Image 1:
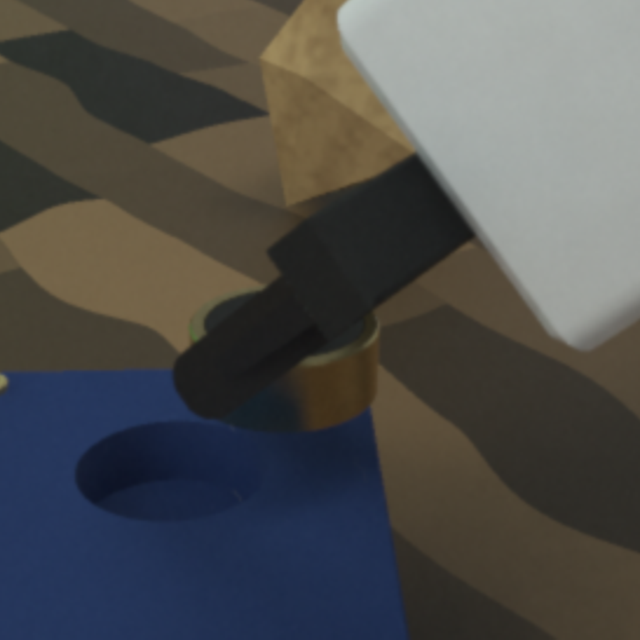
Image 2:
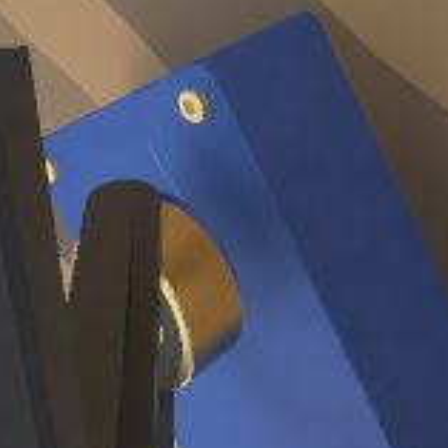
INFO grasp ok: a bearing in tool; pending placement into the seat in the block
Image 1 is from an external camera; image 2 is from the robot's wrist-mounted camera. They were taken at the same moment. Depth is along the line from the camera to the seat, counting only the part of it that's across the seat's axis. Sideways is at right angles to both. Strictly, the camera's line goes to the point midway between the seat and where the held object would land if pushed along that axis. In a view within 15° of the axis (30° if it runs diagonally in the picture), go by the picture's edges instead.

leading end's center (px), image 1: [283, 386]
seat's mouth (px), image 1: [171, 468]
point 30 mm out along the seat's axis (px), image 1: [170, 253]
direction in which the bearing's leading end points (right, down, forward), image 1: [-0.04, 0.95, 0.30]
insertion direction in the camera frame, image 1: [-0.05, 0.95, 0.31]
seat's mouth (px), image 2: [181, 260]
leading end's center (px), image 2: [178, 277]
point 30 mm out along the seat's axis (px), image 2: [23, 367]
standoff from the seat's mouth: 10.6 mm
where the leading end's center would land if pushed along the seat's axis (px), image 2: [230, 241]
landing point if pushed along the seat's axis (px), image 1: [282, 459]
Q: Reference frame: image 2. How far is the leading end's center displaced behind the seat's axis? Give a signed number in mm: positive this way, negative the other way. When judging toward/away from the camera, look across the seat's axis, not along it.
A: -14.1
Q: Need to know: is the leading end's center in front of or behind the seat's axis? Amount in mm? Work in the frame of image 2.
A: 14.1 mm in front
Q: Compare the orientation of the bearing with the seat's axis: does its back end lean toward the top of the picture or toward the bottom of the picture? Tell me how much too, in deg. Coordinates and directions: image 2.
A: 1 degree up
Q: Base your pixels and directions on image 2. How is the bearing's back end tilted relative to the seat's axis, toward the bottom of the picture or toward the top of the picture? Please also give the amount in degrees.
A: 1 degree up
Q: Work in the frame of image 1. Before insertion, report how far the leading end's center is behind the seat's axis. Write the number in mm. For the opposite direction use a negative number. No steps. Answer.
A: +1.6
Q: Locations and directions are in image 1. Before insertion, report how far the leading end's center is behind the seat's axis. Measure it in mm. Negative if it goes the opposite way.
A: +1.6
